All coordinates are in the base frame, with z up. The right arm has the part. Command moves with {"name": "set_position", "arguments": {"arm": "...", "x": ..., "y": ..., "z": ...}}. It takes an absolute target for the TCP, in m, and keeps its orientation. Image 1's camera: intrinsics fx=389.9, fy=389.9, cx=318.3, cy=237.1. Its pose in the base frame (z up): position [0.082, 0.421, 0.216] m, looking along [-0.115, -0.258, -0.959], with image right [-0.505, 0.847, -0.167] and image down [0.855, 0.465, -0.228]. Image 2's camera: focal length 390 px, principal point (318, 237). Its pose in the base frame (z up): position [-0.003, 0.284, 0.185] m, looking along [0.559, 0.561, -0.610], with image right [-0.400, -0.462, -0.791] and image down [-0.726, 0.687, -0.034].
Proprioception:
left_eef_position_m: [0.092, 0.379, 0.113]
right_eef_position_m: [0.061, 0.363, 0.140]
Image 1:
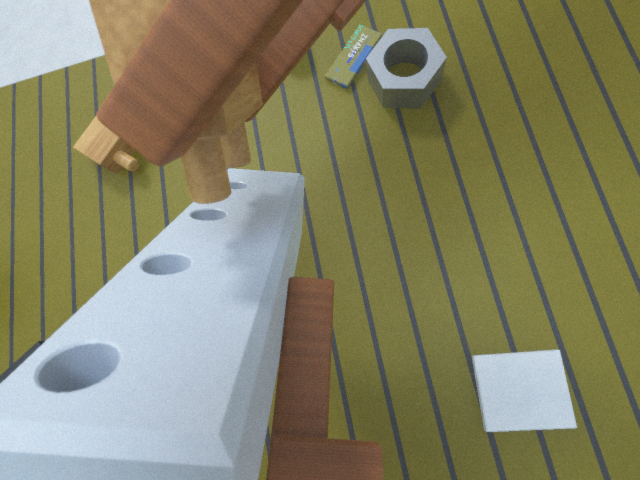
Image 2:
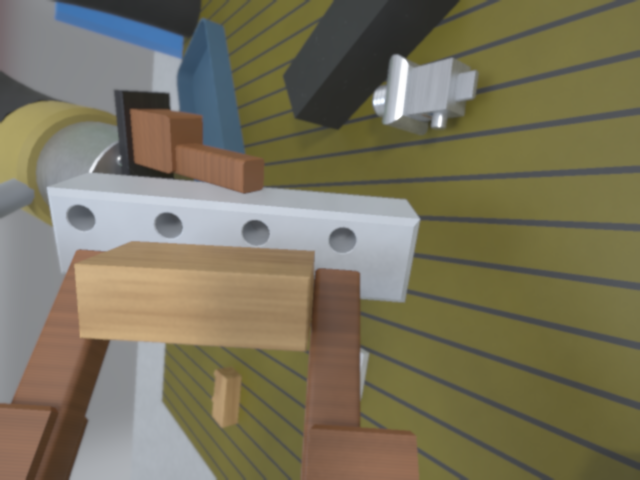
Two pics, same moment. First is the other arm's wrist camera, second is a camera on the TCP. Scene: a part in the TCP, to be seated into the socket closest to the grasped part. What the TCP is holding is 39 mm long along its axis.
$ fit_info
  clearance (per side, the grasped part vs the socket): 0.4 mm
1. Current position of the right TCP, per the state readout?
[0.061, 0.363, 0.140]
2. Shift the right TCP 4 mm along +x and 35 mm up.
{"name": "set_position", "arguments": {"arm": "right", "x": 0.065, "y": 0.363, "z": 0.175}}
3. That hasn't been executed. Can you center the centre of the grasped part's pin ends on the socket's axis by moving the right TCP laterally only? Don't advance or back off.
{"name": "set_position", "arguments": {"arm": "right", "x": 0.055, "y": 0.350, "z": 0.126}}
